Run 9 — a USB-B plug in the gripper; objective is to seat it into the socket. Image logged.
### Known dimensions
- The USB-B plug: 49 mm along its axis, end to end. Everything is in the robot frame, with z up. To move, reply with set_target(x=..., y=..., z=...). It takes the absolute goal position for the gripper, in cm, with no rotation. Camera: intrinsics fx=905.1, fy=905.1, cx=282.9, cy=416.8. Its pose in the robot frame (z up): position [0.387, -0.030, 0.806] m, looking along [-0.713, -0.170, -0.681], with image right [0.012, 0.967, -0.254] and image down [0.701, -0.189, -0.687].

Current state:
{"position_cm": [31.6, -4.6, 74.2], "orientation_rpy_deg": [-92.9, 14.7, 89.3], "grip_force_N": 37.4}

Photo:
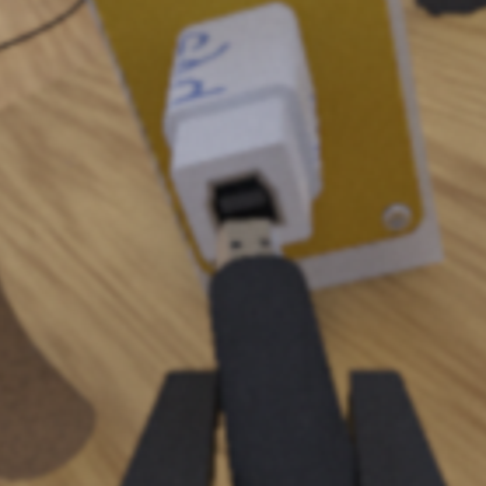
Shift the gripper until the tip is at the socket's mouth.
set_target(x=30.5, y=-4.7, z=74.2)

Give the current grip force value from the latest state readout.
37.4 N

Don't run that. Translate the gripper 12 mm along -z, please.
set_target(x=31.6, y=-4.6, z=73.0)
